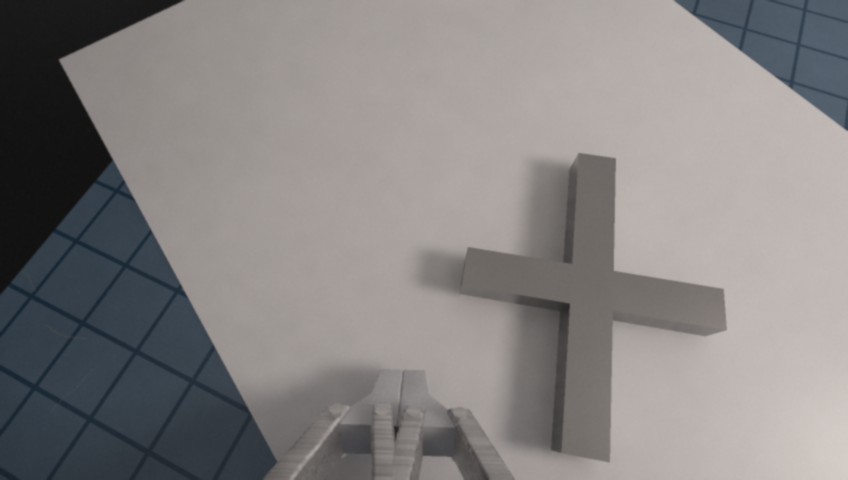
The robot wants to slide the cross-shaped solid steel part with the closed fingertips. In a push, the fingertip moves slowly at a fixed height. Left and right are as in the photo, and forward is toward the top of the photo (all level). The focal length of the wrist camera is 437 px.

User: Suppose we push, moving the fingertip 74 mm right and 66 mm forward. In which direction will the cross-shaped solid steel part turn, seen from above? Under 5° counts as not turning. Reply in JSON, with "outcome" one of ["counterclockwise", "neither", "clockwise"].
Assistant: {"outcome": "clockwise"}
